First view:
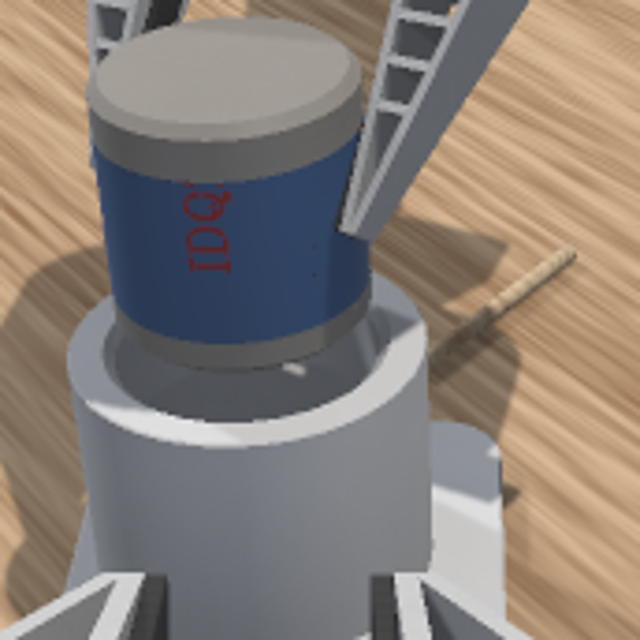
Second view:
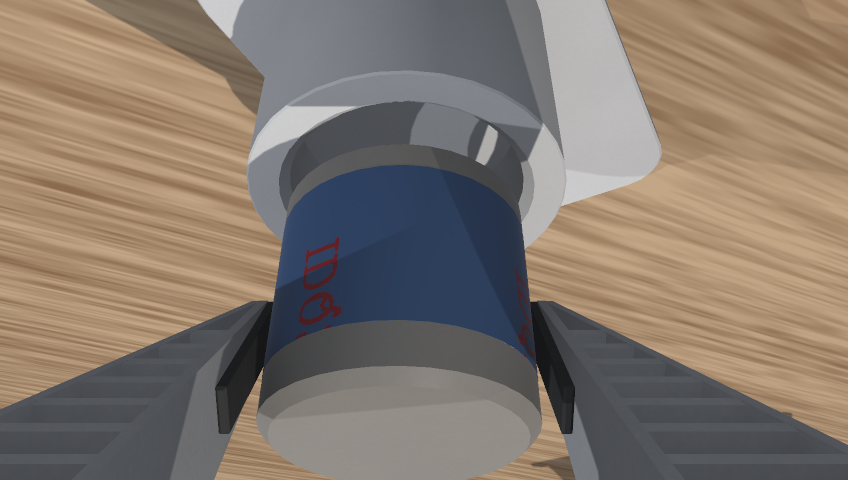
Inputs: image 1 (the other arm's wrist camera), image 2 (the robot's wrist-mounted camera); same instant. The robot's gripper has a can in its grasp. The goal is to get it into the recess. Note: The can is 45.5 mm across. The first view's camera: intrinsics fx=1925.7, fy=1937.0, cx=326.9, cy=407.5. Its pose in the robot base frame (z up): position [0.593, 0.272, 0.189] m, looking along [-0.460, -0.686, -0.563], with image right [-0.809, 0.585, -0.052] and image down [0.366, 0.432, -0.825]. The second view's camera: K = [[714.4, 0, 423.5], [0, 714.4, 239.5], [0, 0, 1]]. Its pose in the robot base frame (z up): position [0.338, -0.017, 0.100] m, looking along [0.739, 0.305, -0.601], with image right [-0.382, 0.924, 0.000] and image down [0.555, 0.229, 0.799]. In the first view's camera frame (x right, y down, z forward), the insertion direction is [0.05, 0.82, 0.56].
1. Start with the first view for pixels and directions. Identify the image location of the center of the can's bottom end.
x=244, y=307
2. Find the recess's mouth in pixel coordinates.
x=246, y=340
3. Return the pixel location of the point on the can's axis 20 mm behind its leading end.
x=235, y=207
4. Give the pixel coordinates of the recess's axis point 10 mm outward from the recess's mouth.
x=242, y=291
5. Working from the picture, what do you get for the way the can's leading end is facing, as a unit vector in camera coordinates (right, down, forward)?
[0.05, 0.83, 0.56]
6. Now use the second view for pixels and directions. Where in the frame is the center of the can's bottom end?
x=404, y=218
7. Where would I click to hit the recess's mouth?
x=407, y=196
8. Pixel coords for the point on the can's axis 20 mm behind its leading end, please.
x=402, y=304
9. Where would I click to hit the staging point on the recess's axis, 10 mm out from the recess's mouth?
x=406, y=235
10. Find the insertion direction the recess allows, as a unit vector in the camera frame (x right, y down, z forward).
[0.00, -0.80, 0.60]
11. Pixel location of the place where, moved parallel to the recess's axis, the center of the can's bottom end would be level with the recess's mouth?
x=404, y=194
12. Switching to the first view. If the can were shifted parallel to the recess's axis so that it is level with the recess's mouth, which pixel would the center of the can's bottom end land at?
x=246, y=337
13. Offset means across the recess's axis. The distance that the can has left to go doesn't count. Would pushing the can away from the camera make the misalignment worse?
Yes
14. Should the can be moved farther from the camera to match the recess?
No
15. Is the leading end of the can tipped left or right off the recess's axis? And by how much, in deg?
0.0°
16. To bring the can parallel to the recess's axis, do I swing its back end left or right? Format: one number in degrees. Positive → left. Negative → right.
0.0
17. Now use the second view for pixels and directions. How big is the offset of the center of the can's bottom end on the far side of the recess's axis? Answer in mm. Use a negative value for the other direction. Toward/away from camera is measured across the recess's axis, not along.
-0.7
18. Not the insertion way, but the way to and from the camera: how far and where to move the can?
0.7 mm farther from the camera
